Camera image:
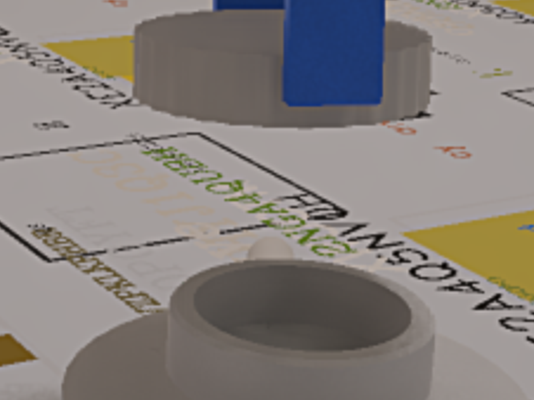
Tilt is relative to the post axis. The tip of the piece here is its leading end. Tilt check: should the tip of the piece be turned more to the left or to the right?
left
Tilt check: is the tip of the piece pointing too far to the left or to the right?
right
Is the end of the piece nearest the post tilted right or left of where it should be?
right
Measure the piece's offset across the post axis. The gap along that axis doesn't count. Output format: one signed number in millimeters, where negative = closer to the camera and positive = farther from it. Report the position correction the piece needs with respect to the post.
-8.0
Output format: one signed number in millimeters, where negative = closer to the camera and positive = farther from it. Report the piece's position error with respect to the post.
8.0
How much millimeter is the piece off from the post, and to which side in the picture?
6.3 mm to the left
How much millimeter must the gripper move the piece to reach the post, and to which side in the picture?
6.3 mm to the right
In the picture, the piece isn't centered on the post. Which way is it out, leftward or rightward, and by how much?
Leftward, 6.3 mm
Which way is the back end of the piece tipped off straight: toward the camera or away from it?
The back end is tipped away from the camera.
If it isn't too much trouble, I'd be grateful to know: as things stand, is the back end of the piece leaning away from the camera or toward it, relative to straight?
Away
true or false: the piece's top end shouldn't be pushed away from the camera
true
